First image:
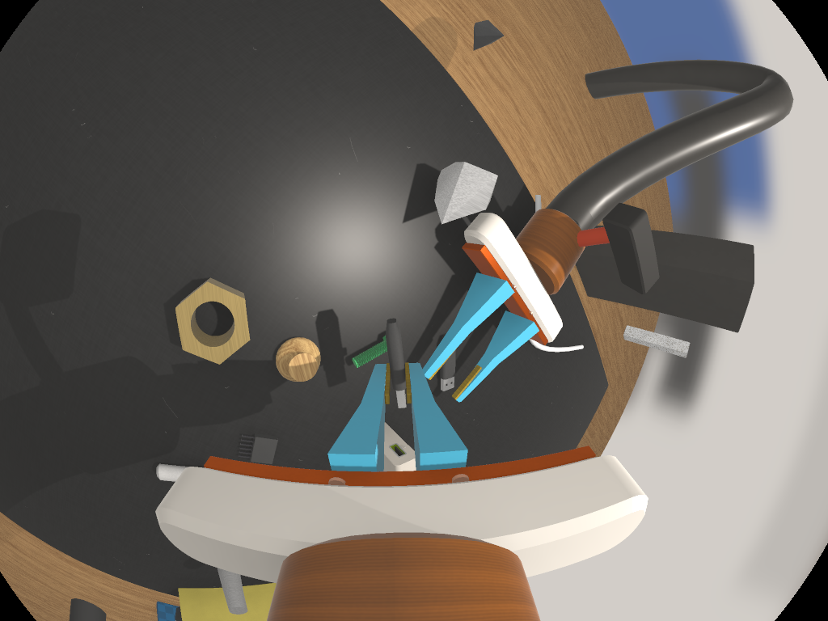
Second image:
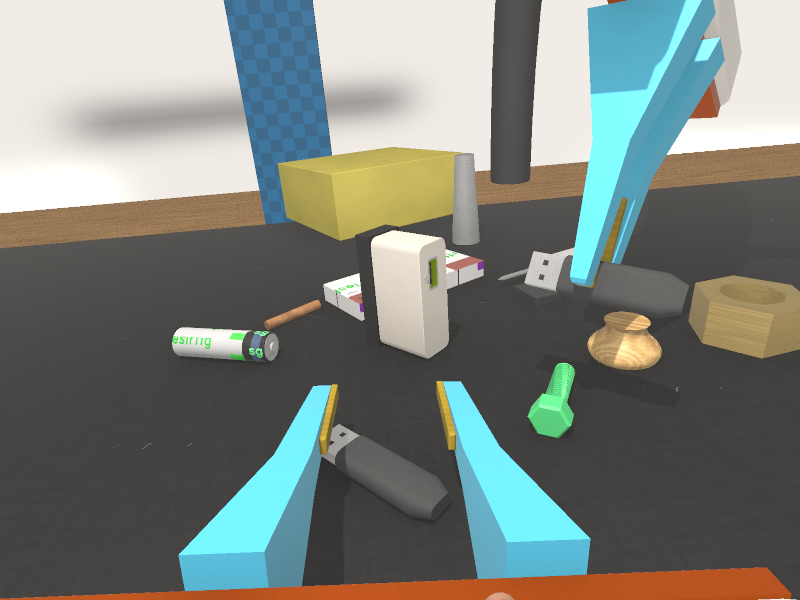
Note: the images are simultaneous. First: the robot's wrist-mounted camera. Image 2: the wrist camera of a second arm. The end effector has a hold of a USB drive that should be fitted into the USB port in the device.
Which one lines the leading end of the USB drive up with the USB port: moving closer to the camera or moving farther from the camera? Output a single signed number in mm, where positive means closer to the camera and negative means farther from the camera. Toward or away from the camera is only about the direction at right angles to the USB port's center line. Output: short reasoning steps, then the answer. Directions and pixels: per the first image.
The first image: leading end at (402, 402), USB port at (397, 449)
The second image: leading end at (530, 268), USB port at (433, 273)
Let g be the gap along the axis, d the offset away from the first image's camera, and s the offset to the right in the first image
s ≈ 5.0 mm
In the first image it looks 27.5 mm out along the axis: 0.74 g + 0.67 d - 0.01 s = 27.5
In the second image it looks -9.3 mm across the axis (down is positive): 1.0 d - 0.06 s = -9.3
Solving: g = 45.4 mm, d = -9.0 mm
Answer: -9.0
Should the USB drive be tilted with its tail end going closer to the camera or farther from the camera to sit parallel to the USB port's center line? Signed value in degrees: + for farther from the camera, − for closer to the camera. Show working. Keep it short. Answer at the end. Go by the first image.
If it were straight, the USB drive would be seen about 57° from end-on
It's seen about 58° from end-on
Its tail end leans 58 - 57 = 1° farther from the camera, so its leading end points closer to the camera
Answer: -1
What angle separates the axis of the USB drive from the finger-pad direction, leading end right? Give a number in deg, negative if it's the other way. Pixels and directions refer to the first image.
5
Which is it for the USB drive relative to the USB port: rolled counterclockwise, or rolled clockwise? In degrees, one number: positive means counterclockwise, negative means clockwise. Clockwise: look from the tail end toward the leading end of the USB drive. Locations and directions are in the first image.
-30
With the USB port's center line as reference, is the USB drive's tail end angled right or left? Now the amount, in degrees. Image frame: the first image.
3° left
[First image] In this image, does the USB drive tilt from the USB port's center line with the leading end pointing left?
no
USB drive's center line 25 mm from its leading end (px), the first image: (397, 364)
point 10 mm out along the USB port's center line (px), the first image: (396, 439)
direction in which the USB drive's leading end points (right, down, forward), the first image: [0.11, 0.96, 0.26]
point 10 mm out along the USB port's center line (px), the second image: (452, 277)
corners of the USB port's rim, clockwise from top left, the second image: (428, 261), (436, 257), (437, 285), (430, 288)
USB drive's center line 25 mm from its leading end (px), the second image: (601, 282)
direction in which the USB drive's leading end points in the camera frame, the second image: [-0.78, -0.23, 0.58]
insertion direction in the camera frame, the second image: [-0.75, -0.21, 0.63]
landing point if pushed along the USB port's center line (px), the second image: (431, 250)
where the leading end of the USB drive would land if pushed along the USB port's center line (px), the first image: (405, 458)
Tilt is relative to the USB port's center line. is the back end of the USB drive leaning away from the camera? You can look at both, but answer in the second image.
yes
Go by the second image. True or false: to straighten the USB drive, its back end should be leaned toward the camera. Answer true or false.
true
